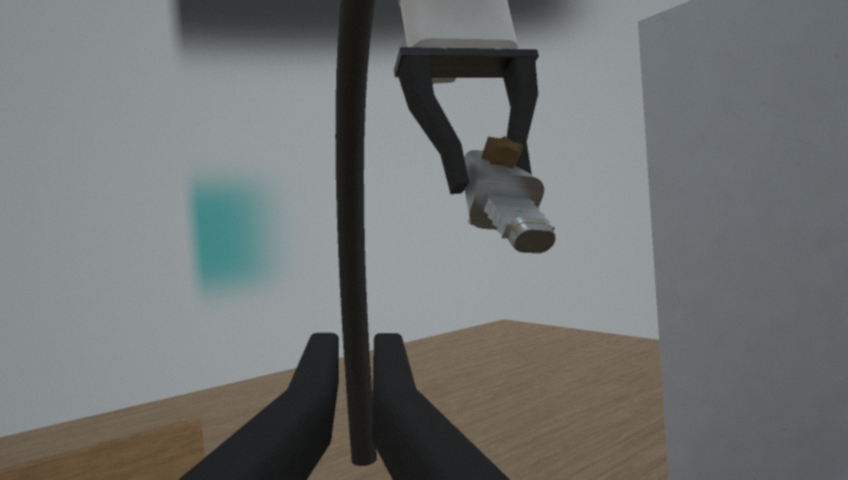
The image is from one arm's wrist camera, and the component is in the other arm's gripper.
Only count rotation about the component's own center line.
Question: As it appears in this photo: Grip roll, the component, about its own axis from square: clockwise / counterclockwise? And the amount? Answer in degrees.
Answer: 9.1° clockwise

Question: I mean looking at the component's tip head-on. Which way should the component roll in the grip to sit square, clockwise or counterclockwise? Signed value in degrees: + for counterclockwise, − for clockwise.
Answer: 9.1

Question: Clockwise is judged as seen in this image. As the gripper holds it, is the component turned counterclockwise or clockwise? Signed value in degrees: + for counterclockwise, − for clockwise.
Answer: -9.1

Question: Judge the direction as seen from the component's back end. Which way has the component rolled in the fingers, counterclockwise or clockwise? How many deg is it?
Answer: 9.1° counterclockwise
